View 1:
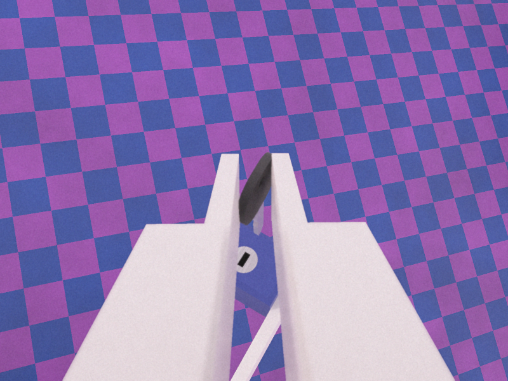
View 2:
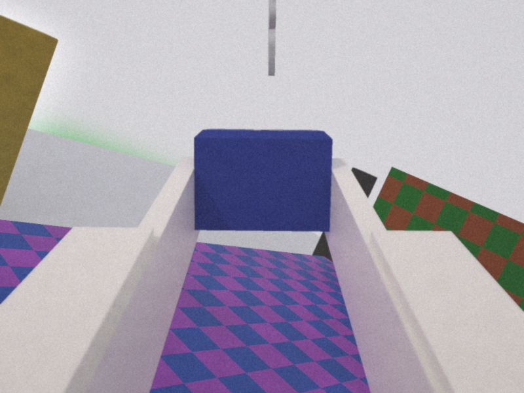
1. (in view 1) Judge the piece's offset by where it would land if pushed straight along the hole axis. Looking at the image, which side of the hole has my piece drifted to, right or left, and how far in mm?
Right, 6 mm
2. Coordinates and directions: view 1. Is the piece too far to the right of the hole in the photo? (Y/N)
Y
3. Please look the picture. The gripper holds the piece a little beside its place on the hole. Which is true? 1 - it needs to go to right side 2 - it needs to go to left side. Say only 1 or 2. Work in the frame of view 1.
2
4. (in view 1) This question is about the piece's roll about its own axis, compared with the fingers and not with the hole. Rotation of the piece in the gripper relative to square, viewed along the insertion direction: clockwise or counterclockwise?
Clockwise
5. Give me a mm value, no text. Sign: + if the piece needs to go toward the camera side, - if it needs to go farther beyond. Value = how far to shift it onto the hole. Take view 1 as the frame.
6
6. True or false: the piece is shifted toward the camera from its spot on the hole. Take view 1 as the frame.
False
